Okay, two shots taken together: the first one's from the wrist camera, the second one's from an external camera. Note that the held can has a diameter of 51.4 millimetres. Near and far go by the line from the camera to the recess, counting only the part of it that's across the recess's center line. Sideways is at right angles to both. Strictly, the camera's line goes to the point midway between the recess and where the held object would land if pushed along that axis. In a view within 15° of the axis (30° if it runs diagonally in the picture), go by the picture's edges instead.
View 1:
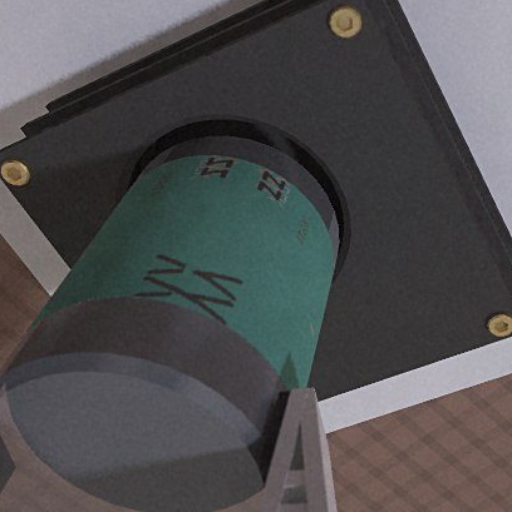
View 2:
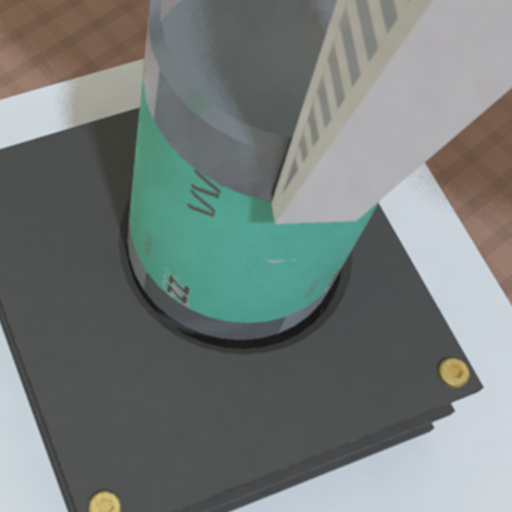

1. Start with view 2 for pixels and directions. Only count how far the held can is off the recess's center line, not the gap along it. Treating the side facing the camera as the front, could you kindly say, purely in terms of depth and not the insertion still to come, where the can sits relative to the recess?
In front of it
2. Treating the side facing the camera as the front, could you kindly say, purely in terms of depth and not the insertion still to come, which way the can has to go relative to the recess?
Toward the back
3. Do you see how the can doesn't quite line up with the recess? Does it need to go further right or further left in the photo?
It needs to go further right.
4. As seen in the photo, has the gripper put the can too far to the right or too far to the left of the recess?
It has put it too far to the left.
